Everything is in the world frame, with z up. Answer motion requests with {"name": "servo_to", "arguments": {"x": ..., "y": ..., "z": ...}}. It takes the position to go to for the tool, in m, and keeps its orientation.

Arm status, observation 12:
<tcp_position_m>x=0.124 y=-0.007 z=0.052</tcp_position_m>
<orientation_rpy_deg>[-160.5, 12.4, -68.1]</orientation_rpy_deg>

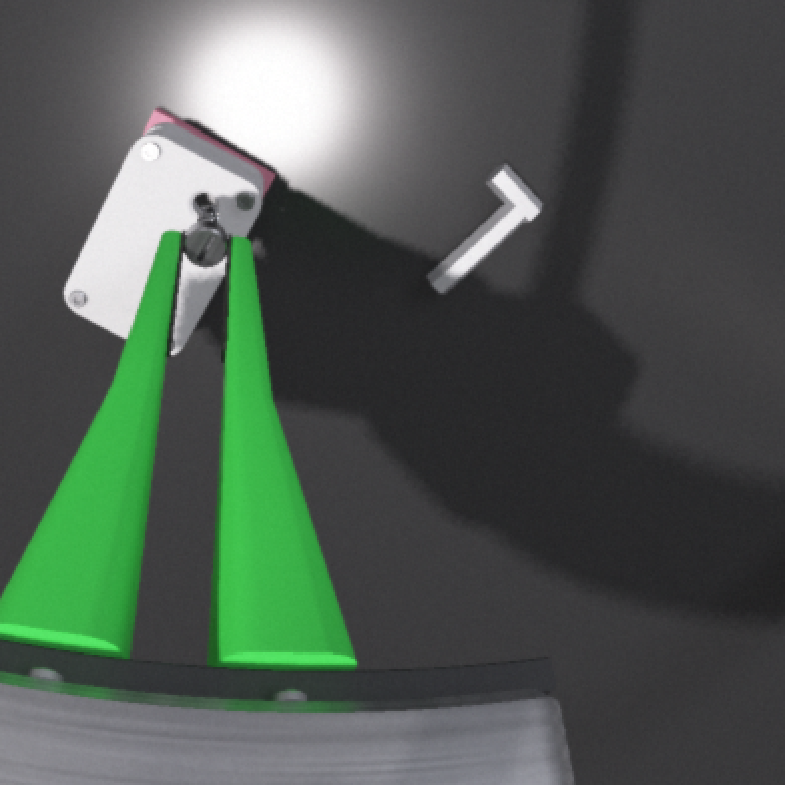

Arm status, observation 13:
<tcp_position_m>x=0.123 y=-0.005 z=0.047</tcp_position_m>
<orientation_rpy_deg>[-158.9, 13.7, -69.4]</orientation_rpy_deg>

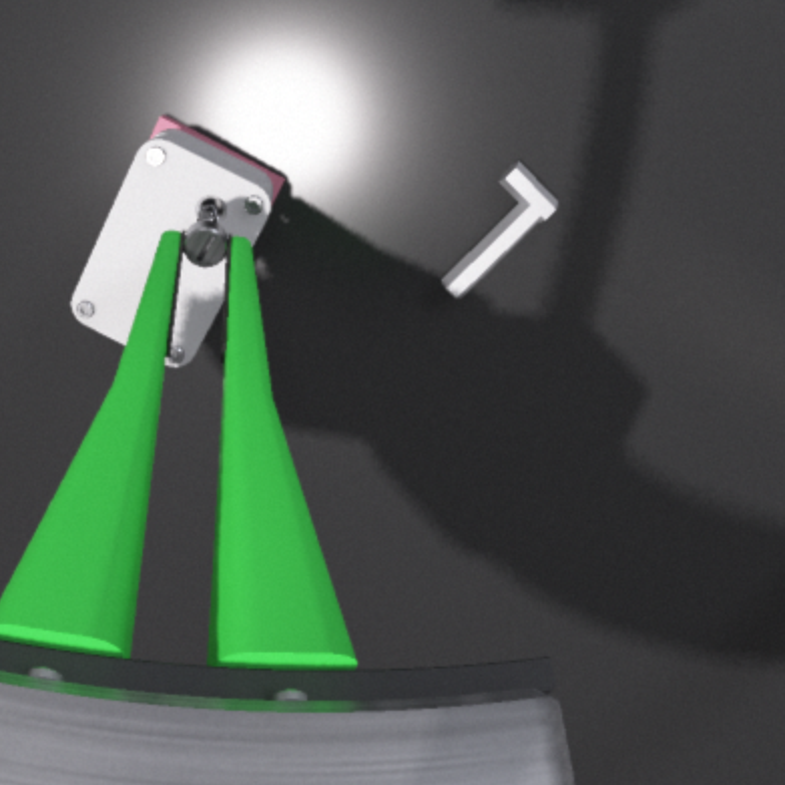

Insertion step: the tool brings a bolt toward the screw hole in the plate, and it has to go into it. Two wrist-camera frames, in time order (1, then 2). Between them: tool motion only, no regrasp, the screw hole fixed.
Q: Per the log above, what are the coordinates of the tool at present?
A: x=0.123 y=-0.005 z=0.047

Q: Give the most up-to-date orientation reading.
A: [-158.9, 13.7, -69.4]
